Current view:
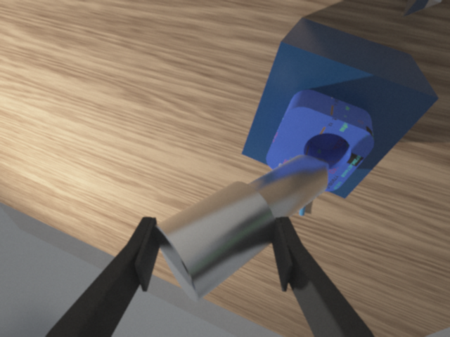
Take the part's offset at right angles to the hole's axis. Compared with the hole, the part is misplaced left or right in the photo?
Left
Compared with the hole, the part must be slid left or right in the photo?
Right
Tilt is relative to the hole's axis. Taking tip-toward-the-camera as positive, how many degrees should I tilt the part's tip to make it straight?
6 degrees
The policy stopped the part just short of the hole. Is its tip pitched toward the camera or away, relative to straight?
Its tip is pitched away from the camera.
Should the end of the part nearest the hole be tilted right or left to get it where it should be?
left
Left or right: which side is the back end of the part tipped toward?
Left
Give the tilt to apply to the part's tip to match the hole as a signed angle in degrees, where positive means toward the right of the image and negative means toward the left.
-29°
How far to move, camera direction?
2.9 mm toward the camera.
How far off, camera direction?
2.9 mm too far from the camera.
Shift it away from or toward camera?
Toward
